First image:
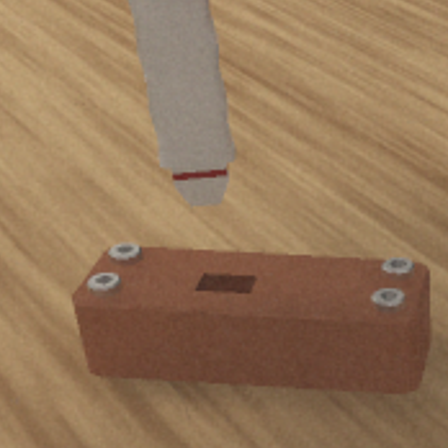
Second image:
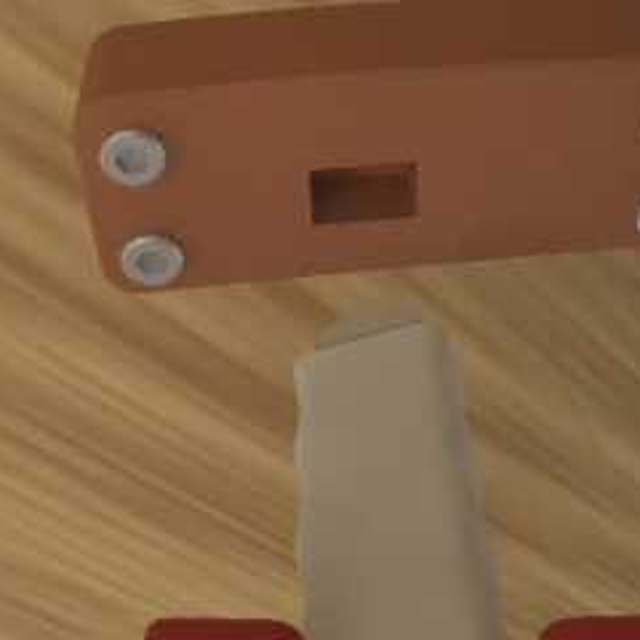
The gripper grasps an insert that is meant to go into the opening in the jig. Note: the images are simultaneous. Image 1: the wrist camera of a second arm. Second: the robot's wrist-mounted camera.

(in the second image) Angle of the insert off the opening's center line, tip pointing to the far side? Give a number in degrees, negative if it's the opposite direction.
5
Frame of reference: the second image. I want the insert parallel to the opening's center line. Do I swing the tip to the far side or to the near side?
Near side
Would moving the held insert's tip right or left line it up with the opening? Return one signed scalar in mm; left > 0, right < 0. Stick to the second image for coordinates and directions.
-1.2
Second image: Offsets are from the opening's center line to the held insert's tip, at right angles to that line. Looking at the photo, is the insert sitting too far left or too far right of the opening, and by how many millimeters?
Too far left, 1.2 mm
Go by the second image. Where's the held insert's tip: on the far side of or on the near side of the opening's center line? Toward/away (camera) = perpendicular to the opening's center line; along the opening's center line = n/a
Far side
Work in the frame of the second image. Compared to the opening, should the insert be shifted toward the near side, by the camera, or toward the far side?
Toward the near side, 1.5 mm.
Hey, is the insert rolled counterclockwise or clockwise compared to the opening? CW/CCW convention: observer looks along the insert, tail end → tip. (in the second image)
Counterclockwise
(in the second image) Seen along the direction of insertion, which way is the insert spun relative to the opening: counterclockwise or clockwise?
It's spun counterclockwise.
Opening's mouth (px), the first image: x=226, y=283
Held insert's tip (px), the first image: x=206, y=202
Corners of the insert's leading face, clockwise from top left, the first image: x=191, y=200, x=221, y=198, x=220, y=203, x=191, y=206
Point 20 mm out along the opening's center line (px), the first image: x=211, y=178
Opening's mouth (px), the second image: x=364, y=194
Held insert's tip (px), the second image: x=374, y=320
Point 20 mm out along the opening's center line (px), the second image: x=391, y=334
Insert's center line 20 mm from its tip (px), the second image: x=391, y=492
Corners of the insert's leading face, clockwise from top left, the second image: x=341, y=315, x=398, y=299, x=407, y=325, x=351, y=341
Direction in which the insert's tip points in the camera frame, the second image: [-0.09, -0.63, 0.77]
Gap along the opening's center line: 16.3 mm
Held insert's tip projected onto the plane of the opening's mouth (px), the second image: x=354, y=208
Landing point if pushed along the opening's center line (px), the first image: x=218, y=287
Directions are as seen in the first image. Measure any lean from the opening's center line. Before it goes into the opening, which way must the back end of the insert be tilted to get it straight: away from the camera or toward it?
The back end must be tilted 5° toward the camera.
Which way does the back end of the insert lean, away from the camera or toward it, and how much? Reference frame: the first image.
Away from the camera, 5 degrees.
